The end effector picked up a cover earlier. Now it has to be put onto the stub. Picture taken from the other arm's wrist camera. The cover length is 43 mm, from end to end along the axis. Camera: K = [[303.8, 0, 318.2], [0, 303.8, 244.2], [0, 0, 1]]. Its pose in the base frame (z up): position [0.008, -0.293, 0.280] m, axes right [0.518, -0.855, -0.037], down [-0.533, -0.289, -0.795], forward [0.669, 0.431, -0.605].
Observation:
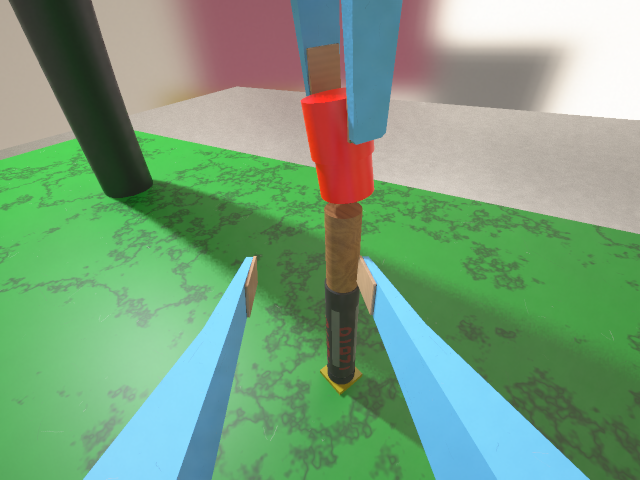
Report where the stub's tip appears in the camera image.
(343, 208)

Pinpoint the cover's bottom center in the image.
(347, 191)

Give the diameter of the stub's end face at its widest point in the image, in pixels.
38 px

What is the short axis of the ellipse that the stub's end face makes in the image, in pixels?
19 px

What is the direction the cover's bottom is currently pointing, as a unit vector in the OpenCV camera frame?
[0.17, 0.81, 0.56]

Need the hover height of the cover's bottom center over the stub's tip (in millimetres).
8.8 mm

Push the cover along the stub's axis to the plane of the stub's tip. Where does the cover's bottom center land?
(346, 207)

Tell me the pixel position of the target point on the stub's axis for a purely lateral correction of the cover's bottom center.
(343, 192)

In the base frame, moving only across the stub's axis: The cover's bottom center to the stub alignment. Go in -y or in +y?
+y

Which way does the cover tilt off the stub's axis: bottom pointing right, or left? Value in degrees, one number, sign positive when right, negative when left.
8

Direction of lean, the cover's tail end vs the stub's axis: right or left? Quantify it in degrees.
left, 8°

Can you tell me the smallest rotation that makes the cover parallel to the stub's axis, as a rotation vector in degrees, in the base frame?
[8, 2, 0]

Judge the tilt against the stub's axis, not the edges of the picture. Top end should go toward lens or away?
toward

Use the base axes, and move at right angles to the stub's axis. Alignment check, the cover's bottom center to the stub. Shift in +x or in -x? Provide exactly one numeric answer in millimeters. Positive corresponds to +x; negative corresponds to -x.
-1.7

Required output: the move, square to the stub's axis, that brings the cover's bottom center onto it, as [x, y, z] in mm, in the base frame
[-1.7, 1.2, 0.0]
